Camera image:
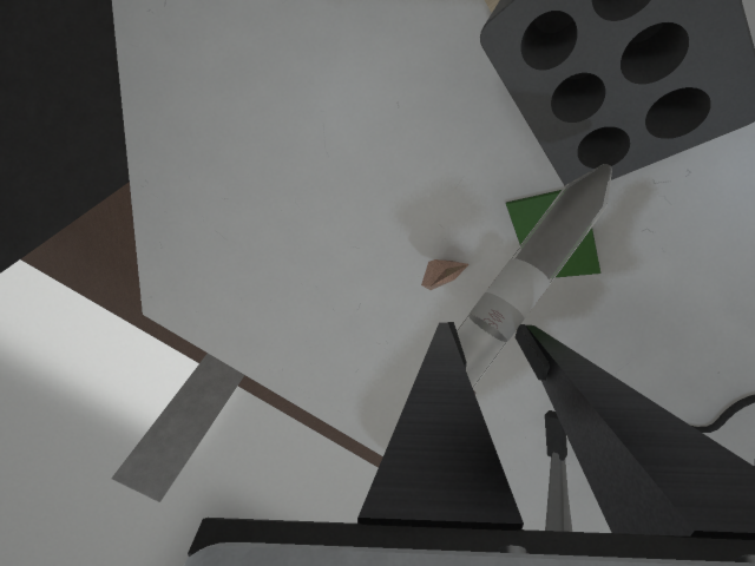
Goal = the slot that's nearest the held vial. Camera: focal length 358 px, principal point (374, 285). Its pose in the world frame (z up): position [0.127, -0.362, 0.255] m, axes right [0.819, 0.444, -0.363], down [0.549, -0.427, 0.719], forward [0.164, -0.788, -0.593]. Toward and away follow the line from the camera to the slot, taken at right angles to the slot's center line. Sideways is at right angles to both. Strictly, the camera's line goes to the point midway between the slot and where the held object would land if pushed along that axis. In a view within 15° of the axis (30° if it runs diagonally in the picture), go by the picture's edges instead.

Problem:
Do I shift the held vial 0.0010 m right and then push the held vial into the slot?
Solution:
No. That move goes the wrong way. Swing the held vial's tail end 29.5° right and 15.7° closer to the camera, pivoting on its tip. Move the held vial 0.0010 m left. Then guide it straight in.
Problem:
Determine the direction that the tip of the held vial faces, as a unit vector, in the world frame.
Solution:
[0.09, 0.54, -0.84]
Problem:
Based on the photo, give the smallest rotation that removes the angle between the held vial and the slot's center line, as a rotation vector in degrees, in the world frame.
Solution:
[-33, 5, 0]
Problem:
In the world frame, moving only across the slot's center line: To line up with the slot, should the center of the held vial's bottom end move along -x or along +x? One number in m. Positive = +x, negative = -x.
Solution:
-0.0004
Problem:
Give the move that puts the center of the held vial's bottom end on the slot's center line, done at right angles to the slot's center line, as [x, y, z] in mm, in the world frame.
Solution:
[-0.4, -0.9, 0.0]
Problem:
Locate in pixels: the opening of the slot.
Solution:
(602, 148)
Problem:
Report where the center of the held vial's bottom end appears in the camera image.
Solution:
(606, 167)
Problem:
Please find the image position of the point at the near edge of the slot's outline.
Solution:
(602, 127)
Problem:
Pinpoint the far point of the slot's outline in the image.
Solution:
(603, 168)
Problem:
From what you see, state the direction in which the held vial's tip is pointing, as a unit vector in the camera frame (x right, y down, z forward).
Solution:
[0.62, -0.78, 0.09]
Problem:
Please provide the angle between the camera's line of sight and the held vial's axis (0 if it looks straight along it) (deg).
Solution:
53.0°
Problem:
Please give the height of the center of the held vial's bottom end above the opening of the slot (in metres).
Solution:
0.0153 m
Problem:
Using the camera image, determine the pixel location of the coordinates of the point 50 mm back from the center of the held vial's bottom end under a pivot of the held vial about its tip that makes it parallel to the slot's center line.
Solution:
(610, 258)
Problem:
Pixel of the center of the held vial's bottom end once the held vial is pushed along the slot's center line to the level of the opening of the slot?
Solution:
(605, 147)
